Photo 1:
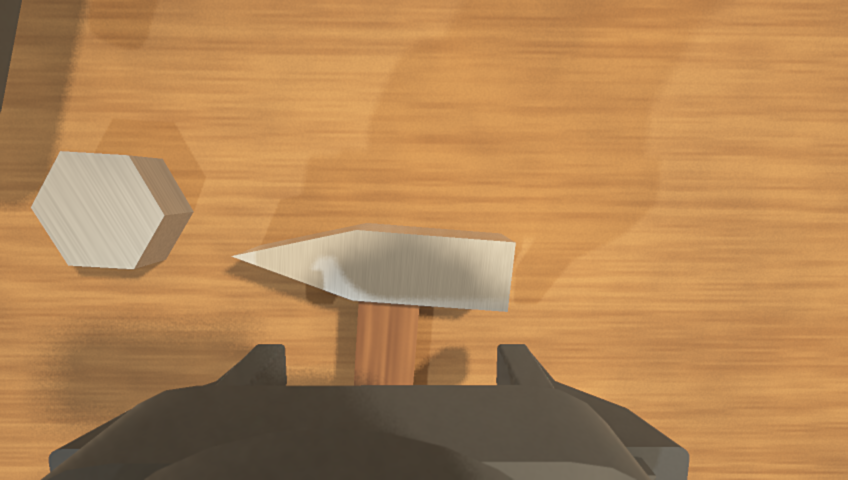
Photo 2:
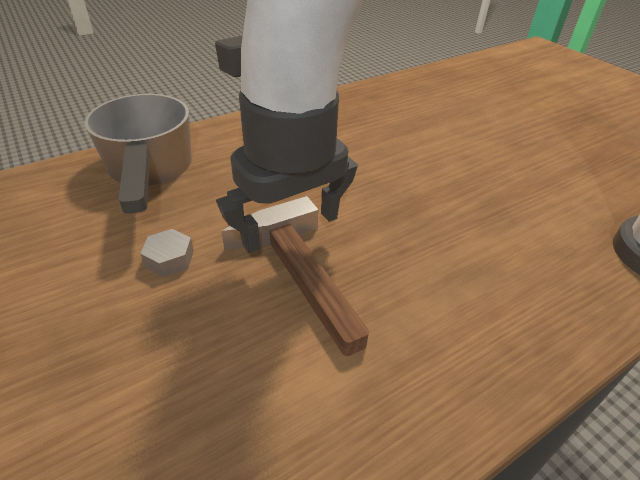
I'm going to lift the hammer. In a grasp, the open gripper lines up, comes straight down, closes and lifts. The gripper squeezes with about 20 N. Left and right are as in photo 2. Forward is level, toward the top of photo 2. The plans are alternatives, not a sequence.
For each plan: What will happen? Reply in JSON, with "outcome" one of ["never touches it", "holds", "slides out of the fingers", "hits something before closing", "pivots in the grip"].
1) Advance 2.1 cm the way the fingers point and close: {"outcome": "holds"}
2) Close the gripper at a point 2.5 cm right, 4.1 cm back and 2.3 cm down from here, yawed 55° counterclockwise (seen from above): {"outcome": "hits something before closing"}
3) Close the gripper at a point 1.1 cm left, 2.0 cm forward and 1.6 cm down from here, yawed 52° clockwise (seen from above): {"outcome": "holds"}
